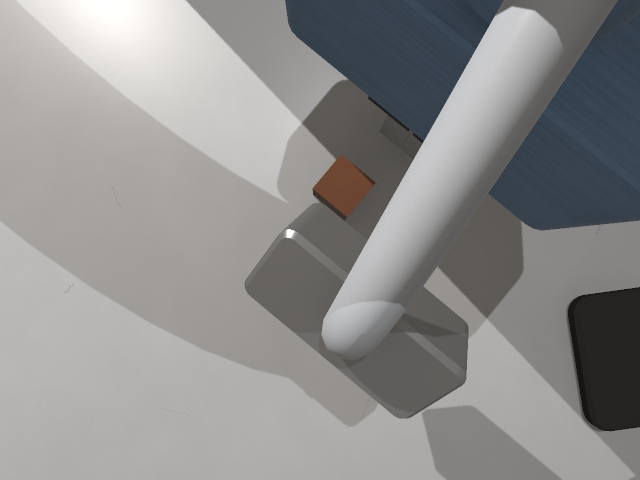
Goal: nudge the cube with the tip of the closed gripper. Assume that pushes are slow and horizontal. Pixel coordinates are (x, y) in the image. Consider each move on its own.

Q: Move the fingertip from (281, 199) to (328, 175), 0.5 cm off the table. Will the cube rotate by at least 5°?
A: Yes

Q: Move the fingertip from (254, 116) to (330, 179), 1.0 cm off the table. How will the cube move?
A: It slides along with almost no turn.
